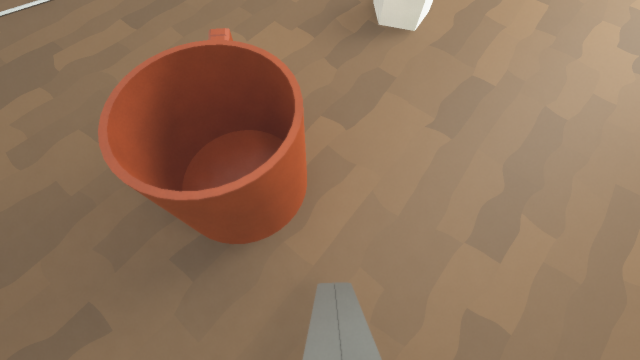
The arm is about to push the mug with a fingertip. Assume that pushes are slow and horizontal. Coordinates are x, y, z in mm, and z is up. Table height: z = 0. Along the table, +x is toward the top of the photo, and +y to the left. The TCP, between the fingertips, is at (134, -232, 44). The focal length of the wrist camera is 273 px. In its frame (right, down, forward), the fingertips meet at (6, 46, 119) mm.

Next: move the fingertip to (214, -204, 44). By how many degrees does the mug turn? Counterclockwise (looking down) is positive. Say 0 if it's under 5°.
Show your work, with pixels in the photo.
The push goes from (334, 285) to (282, 132).
In the photo, it goes mostly up.
The center of mass is at (232, 150). Projected to the push's height, it's at (225, 138).
The push's line passes right of the center of mass.
Pushing up, right of the center of mass, turns it counterclockwise.
Answer: 24

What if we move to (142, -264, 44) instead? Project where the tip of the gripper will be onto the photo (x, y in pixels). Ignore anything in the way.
(406, 267)
